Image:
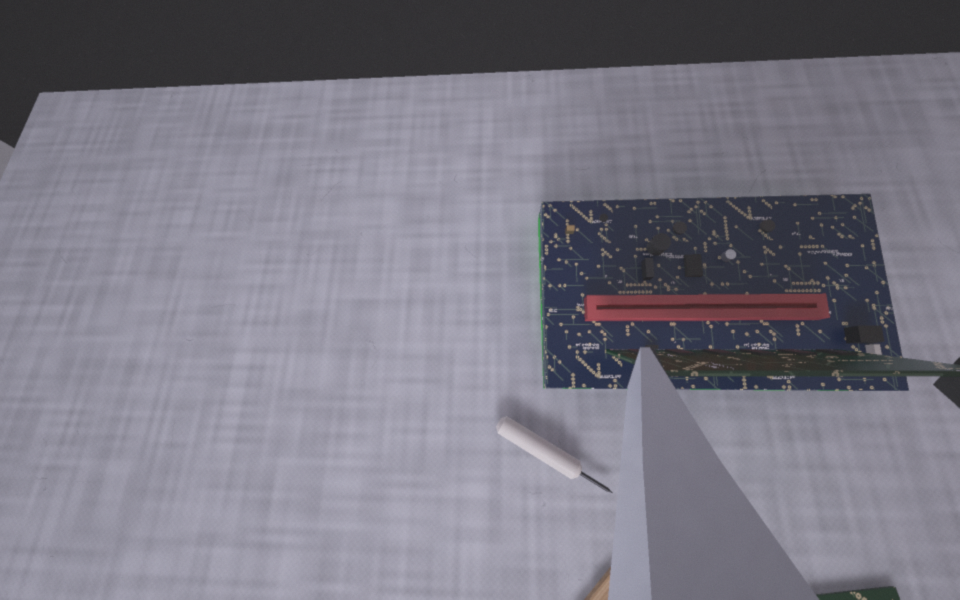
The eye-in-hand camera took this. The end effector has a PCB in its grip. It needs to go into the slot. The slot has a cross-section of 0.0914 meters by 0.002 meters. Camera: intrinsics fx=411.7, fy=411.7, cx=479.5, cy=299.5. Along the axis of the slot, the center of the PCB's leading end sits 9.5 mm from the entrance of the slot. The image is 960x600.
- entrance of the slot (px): (705, 306)
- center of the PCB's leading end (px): (719, 350)
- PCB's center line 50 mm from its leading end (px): (825, 371)
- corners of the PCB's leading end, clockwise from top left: (610, 348), (828, 348), (828, 352), (610, 352)
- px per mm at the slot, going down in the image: 2.4
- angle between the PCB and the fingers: 37°
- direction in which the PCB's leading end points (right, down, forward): [0.00, 0.01, 1.00]
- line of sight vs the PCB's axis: 31°
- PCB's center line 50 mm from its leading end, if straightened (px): (809, 336)
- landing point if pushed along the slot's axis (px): (708, 352)
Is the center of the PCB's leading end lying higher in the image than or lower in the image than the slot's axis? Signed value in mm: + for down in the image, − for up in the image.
19
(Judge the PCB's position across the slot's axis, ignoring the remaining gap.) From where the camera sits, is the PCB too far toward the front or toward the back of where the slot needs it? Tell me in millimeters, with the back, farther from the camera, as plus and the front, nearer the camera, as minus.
-6 mm
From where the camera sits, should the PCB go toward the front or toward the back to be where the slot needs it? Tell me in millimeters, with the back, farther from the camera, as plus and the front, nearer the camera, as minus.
+6 mm
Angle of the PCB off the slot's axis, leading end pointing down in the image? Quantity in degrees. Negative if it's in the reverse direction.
-12
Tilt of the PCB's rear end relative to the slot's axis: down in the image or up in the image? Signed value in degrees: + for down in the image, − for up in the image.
12
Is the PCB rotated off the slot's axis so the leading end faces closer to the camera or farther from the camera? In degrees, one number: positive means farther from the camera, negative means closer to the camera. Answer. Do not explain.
-1
